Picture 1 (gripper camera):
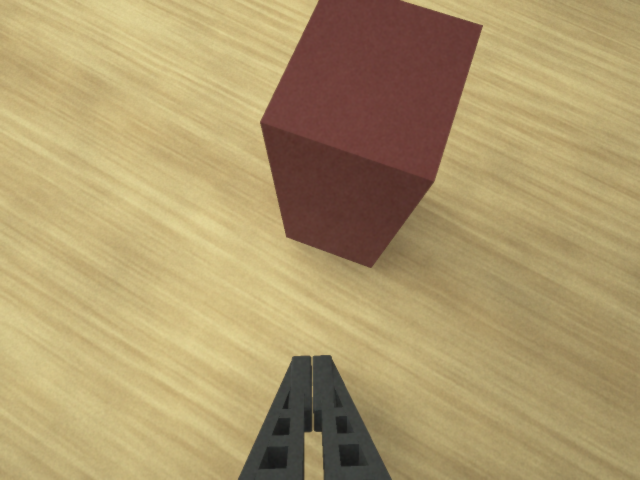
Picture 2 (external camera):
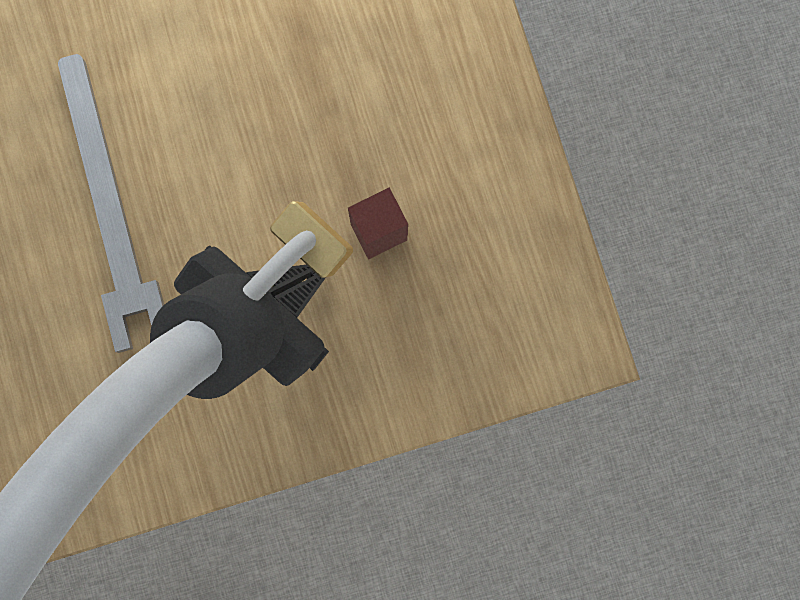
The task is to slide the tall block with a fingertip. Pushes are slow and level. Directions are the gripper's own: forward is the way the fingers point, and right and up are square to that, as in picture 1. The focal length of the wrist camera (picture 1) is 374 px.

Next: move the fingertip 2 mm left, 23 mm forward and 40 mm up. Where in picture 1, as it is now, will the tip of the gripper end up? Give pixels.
(302, 225)

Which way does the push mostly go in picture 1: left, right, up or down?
up

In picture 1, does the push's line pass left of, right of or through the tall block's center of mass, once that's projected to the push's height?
Left of it

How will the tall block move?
It slides, and turns clockwise by about 15° (seen from above).
